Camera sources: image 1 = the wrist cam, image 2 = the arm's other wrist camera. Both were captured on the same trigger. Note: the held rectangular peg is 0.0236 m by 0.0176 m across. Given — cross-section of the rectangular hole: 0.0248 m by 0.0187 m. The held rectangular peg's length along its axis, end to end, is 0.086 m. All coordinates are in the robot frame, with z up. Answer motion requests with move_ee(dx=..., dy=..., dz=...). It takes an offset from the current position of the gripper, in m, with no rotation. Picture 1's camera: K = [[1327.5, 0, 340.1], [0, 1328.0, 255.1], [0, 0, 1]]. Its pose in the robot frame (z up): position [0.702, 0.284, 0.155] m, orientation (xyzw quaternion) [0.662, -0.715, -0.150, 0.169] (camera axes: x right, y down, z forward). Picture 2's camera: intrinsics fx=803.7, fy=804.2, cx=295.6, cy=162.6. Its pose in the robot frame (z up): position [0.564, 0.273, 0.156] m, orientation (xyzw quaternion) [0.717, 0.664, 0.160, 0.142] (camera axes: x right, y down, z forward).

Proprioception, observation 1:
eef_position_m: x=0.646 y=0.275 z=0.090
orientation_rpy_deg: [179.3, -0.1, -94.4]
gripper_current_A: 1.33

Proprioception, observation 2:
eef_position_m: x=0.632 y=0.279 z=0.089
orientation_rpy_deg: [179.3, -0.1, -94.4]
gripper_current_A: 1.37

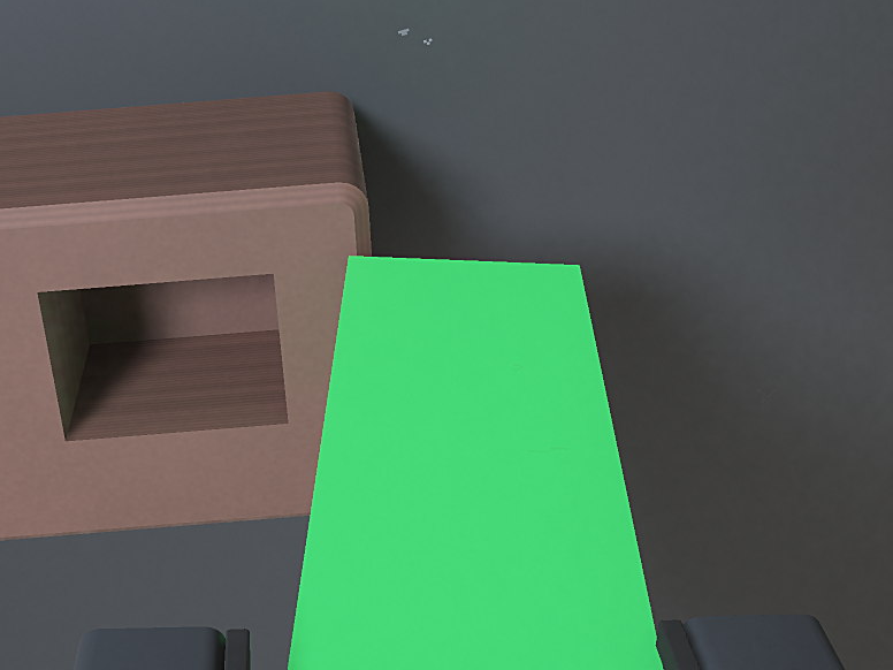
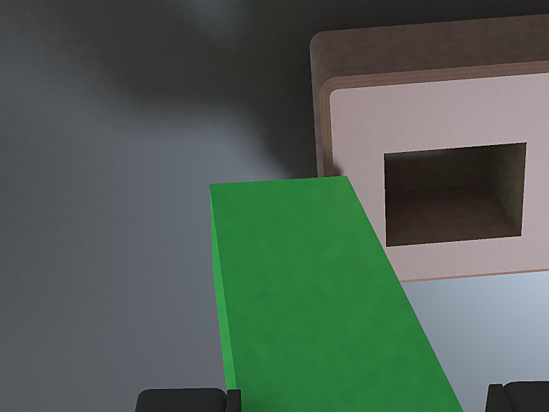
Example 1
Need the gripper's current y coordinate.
0.279 m
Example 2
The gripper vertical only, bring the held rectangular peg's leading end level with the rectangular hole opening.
move_ee(dx=0.000, dy=0.000, dz=-0.001)
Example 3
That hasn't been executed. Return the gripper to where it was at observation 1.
move_ee(dx=0.014, dy=-0.004, dz=0.001)
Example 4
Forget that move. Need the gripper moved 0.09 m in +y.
move_ee(dx=0.000, dy=0.090, dz=0.000)
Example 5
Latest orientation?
[179.3, -0.1, -94.4]
